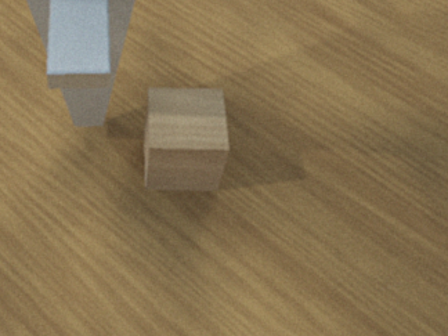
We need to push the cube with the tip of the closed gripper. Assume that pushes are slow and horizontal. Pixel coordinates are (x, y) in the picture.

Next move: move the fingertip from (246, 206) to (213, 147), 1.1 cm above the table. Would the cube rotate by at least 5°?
Yes.
